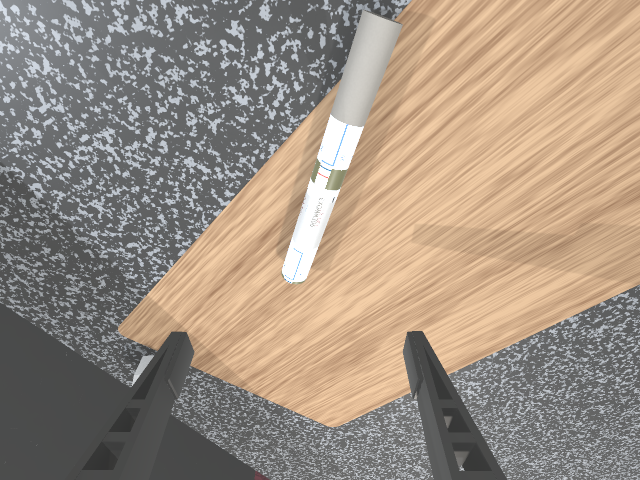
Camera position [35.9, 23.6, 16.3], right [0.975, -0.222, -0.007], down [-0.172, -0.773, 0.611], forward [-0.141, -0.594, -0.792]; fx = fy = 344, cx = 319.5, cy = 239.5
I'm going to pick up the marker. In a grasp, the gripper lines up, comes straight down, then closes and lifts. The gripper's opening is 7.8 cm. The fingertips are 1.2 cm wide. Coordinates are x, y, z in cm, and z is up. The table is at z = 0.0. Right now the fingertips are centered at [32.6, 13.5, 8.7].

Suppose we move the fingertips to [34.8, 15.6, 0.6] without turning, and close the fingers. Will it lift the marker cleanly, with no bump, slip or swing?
Yes.
